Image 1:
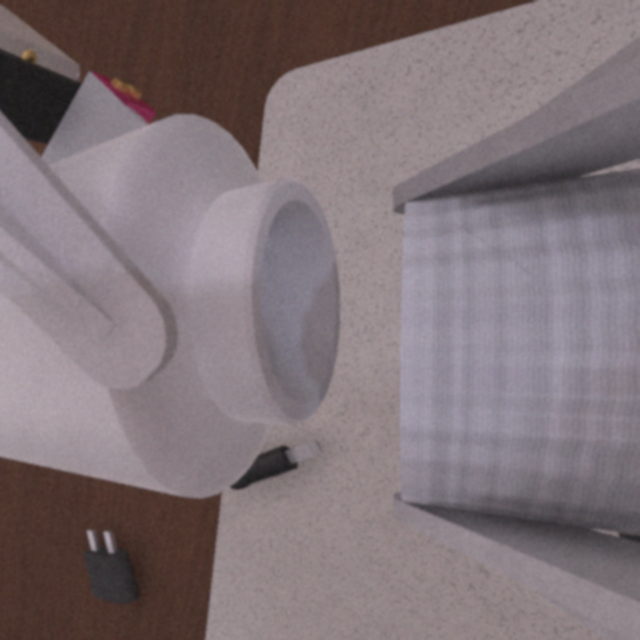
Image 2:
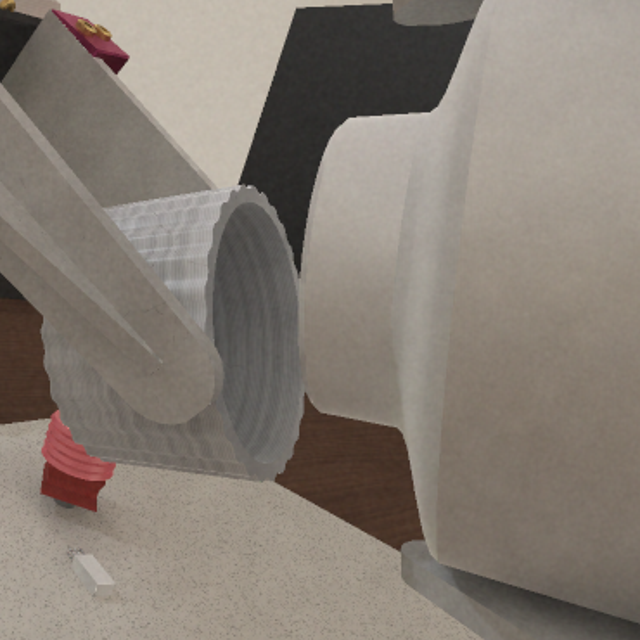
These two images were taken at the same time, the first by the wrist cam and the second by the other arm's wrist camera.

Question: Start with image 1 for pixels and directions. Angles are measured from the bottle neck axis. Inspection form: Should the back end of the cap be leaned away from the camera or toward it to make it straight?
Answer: The back end should be leaned 10° toward the camera.
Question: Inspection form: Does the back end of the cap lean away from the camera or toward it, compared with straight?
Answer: The back end leans 10° away from the camera.
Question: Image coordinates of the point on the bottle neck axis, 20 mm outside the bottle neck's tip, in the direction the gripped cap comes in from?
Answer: (458, 290)
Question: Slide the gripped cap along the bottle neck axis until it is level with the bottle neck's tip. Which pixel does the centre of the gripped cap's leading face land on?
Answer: (327, 353)
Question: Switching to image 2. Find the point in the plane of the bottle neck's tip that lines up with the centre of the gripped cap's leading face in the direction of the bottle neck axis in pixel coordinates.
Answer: (342, 340)
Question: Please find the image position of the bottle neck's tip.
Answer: (336, 266)
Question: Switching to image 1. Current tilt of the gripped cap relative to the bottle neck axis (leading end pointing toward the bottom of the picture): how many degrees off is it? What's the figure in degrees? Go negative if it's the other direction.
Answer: -1
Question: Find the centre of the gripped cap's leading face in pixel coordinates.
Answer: (404, 352)
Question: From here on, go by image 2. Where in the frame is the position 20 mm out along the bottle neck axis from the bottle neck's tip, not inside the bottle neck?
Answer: (195, 257)
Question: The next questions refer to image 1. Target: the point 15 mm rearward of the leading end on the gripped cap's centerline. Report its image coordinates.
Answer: (530, 352)
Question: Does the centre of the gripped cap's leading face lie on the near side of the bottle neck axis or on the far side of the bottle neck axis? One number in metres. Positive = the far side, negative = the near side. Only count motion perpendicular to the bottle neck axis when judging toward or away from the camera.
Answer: 0.0125
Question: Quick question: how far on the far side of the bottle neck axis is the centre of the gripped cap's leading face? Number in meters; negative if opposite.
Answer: 0.0125
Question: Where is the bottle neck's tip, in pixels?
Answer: (302, 302)
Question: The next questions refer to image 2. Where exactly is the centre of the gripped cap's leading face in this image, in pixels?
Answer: (263, 330)
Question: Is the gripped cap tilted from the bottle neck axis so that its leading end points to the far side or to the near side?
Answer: near side
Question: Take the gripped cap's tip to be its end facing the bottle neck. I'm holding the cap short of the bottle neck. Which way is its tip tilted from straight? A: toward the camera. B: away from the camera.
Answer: A
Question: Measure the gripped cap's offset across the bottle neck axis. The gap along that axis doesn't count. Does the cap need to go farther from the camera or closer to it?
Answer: Closer to the camera, by 11.1 mm.
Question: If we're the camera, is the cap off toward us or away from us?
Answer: away from us
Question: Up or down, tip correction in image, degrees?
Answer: Down 9°
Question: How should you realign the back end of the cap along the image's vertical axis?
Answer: Tilt it up
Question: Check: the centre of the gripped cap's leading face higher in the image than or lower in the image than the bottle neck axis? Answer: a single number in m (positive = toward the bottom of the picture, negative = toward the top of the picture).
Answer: 0.0110
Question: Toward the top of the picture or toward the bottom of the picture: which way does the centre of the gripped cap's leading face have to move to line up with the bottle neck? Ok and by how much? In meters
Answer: up, 0.0110 m
